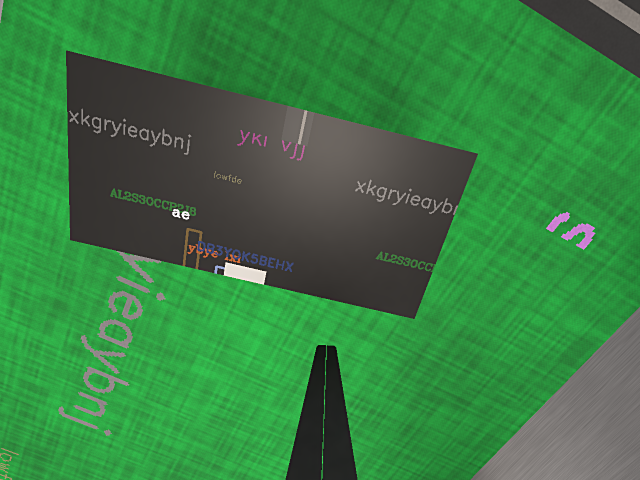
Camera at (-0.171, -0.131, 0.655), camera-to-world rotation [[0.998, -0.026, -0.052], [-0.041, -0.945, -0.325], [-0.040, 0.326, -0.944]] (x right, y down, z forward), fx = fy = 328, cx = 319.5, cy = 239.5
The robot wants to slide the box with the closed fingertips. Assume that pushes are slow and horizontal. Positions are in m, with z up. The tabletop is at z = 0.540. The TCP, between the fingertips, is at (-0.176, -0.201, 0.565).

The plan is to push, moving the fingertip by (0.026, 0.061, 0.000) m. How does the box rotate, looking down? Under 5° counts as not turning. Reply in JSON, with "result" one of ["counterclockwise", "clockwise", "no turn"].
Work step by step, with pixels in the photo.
The push goes from (326, 351) to (416, 159).
In the photo, it goes mostly up.
The center of mass is at (278, 181).
The push's line passes right of the center of mass.
Pushing up, right of the center of mass, turns it counterclockwise.
Answer: {"result": "counterclockwise"}
